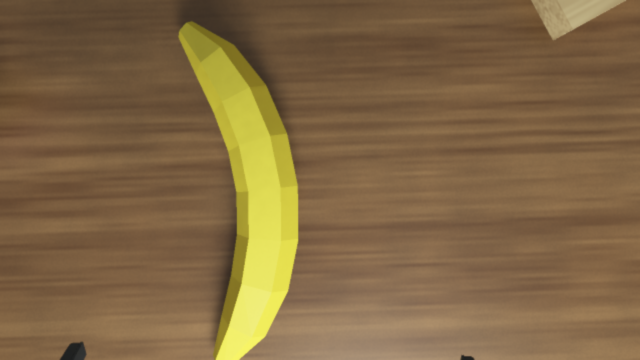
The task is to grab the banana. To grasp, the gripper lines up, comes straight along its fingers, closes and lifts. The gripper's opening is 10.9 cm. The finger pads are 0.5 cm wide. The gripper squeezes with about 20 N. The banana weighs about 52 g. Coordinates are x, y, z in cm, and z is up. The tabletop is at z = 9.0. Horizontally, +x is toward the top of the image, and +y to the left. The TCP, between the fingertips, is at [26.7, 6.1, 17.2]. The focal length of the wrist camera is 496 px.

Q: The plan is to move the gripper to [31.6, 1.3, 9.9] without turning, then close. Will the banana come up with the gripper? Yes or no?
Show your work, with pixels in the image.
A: Open fingertips: [272, 178] and [520, 188]
Their height above the table: 0.9 cm
Way in: a finger hits the banana at [268, 204].
Answer: No

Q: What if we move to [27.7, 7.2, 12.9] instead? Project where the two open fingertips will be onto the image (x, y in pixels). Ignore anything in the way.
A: [107, 281] and [395, 292]
